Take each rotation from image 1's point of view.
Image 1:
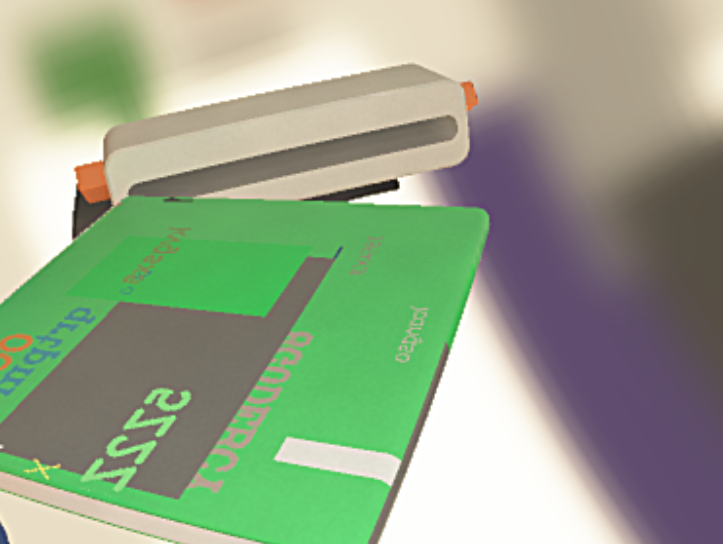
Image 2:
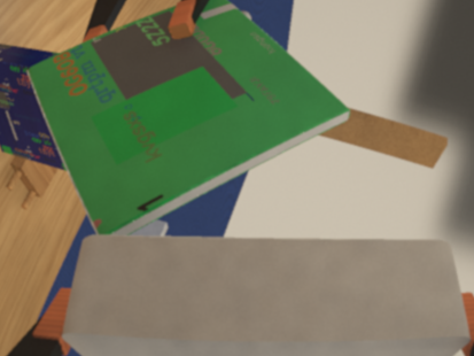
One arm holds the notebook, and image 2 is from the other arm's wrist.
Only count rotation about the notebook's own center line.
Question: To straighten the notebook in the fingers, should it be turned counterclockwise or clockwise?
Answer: Clockwise
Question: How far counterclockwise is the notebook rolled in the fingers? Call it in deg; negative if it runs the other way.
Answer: 17.8
